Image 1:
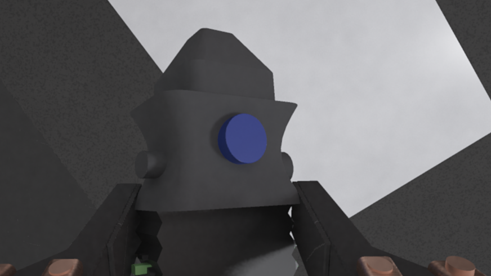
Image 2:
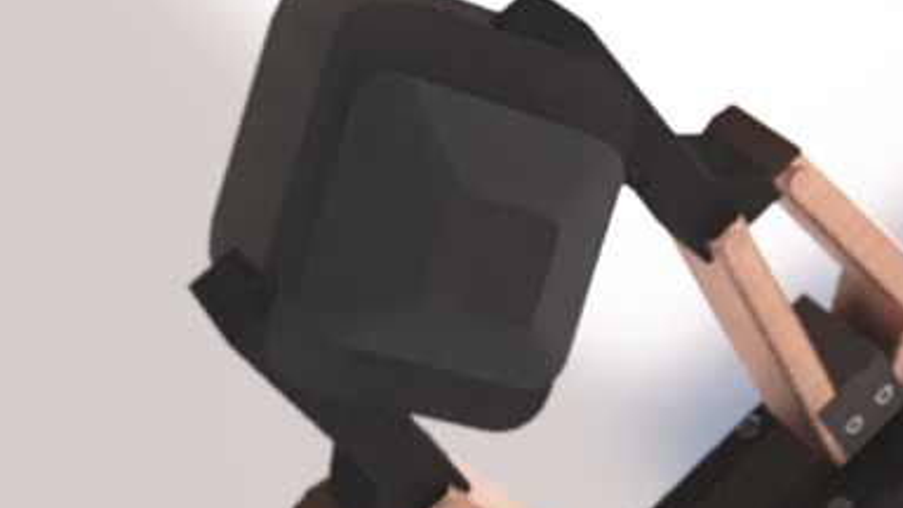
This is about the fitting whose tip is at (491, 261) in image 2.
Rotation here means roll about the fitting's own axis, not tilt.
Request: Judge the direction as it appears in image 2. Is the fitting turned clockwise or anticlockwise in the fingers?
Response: Anticlockwise
